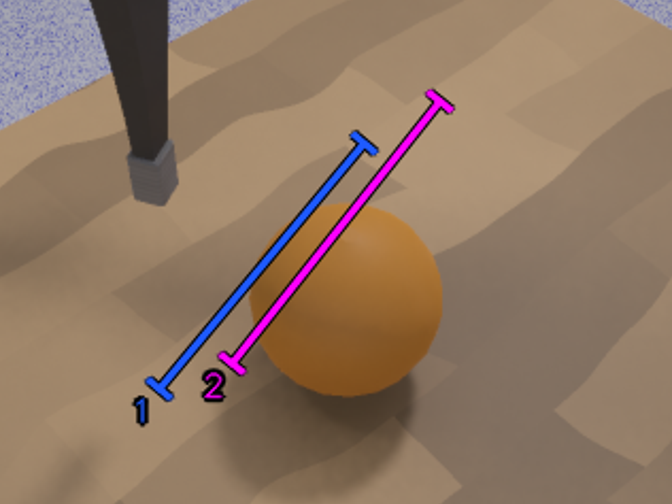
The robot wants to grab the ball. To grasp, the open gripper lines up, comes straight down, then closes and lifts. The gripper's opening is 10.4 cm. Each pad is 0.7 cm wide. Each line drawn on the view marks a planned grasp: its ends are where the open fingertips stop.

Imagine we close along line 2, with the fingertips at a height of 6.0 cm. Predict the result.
The fingers miss it, and close on air.
